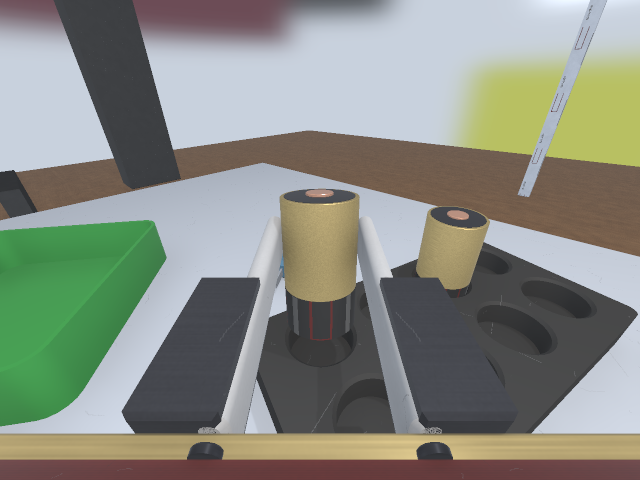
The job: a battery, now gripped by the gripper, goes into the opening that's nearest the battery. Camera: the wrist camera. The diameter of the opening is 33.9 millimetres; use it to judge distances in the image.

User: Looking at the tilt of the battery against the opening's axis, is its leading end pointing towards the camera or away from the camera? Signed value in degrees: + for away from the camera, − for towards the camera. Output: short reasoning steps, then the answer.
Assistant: If it were straight, the battery would be seen about 44° from end-on
It's seen about 53° from end-on
Its top leans 53 - 44 = 9° away from the camera, so its leading end points towards the camera
Final answer: -9

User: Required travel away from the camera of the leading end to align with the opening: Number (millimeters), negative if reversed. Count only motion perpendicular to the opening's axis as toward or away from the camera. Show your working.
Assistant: Leading end at (320, 317), opening at (320, 334)
Gap along the axis ≈ 12.0 mm
Pushed straight in, it lands at (320, 334)
Its miss has a component of 0.2 px away from the camera
Scale that way ≈ 1.55 px/mm
Offset = 0.2 / 1.55 = 0.1 mm
Final answer: -0.1
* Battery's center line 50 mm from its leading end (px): (319, 220)
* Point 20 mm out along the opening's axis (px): (320, 305)
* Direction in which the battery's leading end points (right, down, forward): [0.01, 0.94, 0.35]
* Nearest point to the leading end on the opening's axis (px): (320, 317)
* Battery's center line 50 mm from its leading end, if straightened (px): (319, 227)
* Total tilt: 9 degrees
